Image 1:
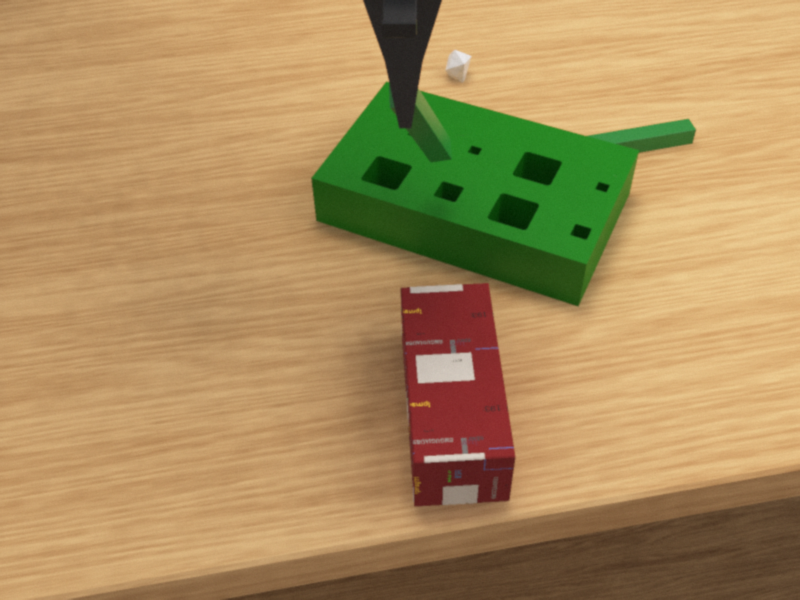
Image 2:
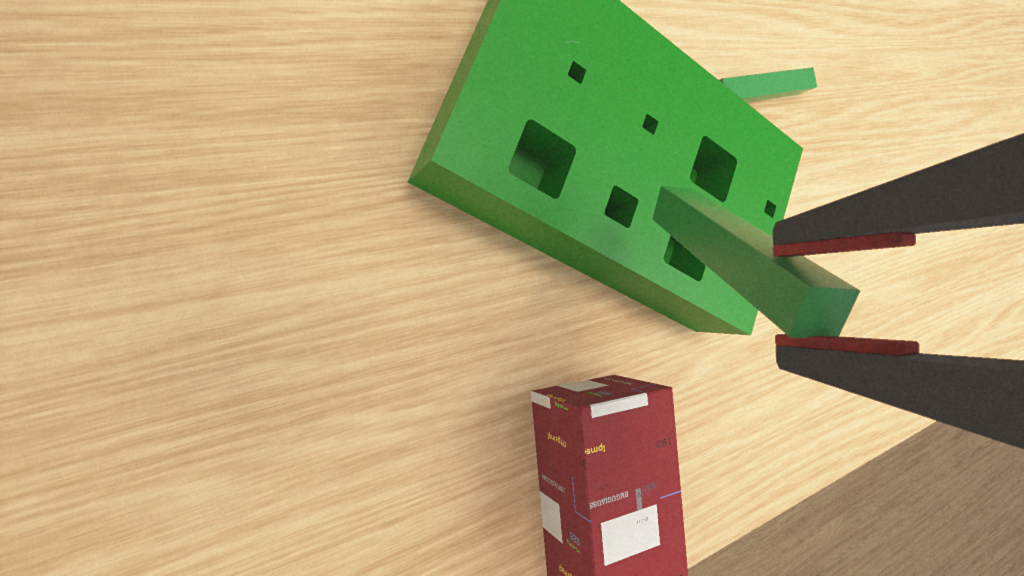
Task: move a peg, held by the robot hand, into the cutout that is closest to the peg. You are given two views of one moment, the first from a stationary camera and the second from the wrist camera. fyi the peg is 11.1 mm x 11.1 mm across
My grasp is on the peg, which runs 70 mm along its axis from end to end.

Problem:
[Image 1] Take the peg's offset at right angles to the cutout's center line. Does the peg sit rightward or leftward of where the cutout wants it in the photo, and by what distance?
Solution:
Leftward, 4.9 mm

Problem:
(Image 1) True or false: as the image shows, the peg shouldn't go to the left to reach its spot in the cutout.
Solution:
True

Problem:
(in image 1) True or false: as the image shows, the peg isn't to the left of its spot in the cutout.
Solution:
False

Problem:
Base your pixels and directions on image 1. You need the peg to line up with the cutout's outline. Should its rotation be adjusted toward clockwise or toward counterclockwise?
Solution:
It should be adjusted toward clockwise.

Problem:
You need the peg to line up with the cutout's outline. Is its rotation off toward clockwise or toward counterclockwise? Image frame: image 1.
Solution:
It's off toward counterclockwise.

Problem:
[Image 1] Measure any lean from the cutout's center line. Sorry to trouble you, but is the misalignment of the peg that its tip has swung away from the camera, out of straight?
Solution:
Yes

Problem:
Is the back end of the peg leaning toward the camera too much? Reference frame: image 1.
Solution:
Yes

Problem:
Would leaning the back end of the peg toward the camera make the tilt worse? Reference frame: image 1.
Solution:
Yes

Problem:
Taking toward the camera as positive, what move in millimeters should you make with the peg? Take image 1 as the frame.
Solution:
-5.3 mm

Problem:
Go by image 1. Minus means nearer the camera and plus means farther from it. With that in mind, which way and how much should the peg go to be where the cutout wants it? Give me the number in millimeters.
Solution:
+5.3 mm

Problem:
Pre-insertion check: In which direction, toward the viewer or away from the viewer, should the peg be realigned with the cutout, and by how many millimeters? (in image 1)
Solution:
Away from the viewer, 5.3 mm

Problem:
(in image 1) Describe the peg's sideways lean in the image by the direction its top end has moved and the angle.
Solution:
Left, 13.9°

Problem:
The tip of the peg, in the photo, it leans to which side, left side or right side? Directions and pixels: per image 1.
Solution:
right

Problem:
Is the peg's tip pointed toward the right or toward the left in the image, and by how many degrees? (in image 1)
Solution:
Toward the right, 13.9°
